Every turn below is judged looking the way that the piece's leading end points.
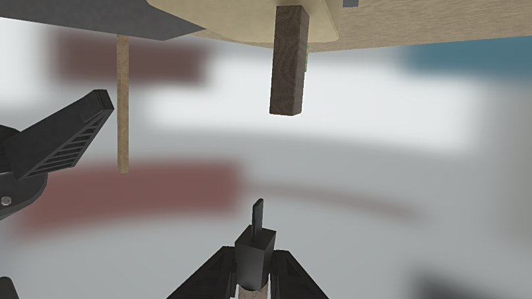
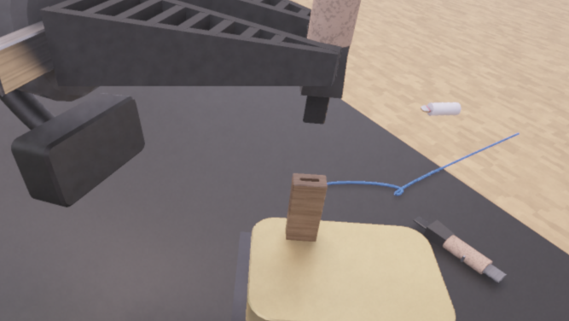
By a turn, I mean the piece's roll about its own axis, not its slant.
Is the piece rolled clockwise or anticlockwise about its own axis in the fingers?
Anticlockwise
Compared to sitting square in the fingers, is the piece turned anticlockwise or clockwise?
Anticlockwise
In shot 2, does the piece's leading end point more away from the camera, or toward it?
Away
